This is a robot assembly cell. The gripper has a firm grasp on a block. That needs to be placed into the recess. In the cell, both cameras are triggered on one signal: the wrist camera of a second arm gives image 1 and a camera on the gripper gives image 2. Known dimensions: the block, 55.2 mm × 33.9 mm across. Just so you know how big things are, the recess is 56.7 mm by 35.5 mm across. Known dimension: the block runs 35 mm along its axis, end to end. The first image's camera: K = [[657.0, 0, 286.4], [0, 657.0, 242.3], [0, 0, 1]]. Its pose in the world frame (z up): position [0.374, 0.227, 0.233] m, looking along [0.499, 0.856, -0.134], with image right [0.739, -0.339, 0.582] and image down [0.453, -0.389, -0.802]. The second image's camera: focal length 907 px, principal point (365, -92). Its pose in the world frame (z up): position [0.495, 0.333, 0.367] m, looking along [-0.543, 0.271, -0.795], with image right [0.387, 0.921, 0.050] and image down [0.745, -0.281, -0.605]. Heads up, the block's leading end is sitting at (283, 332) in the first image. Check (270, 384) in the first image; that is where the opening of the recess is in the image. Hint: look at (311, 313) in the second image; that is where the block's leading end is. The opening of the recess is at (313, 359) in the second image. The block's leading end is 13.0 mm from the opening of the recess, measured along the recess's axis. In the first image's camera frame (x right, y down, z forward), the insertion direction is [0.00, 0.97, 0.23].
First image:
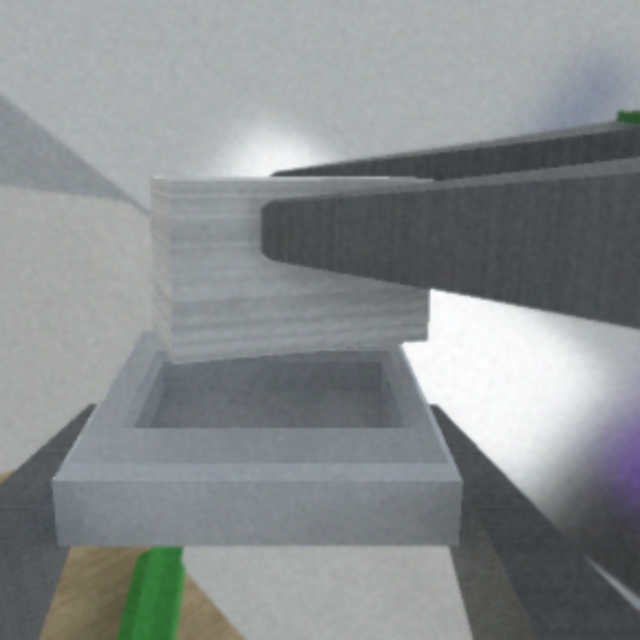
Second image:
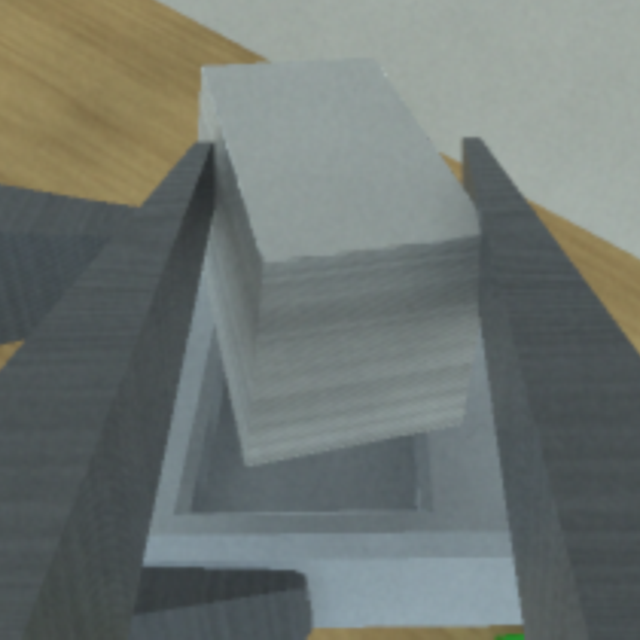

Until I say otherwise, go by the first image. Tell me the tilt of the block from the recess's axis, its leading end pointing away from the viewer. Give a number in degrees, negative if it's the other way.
-7
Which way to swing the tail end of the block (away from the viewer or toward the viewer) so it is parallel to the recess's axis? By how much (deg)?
7 deg toward
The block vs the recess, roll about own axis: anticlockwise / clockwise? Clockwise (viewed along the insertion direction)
anticlockwise
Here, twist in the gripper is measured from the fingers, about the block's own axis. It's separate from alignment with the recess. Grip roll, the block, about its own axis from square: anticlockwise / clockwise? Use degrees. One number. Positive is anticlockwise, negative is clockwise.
18
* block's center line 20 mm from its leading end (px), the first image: (284, 245)
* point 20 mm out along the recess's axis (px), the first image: (270, 303)
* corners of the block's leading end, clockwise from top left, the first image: (152, 323), (363, 309), (429, 341), (173, 364)
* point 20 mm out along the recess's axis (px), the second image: (310, 268)
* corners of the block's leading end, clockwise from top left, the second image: (192, 225), (355, 207), (462, 424), (245, 468)
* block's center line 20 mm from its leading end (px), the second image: (321, 216)
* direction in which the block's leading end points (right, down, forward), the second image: [-0.11, 0.95, 0.30]
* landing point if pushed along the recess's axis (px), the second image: (313, 372)
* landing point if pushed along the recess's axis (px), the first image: (283, 384)
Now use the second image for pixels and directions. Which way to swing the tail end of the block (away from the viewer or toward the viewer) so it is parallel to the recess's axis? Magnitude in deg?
1 deg away
